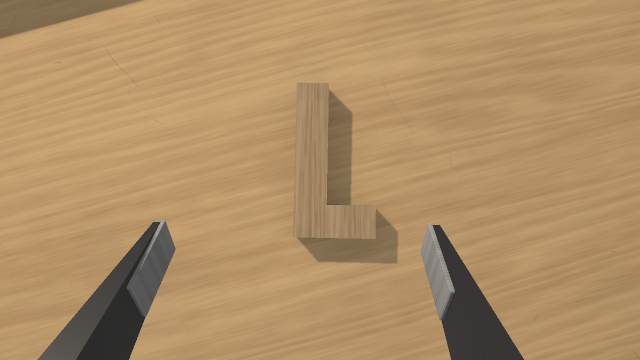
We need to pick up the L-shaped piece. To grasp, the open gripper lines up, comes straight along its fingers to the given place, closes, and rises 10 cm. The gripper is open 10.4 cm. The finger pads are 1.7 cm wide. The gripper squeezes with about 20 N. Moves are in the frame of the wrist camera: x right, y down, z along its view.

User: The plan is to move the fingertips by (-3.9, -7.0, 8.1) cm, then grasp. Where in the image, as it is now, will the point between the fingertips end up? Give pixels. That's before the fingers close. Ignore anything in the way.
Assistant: (244, 106)

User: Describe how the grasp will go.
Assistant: A finger hits the L-shaped piece on the way in.
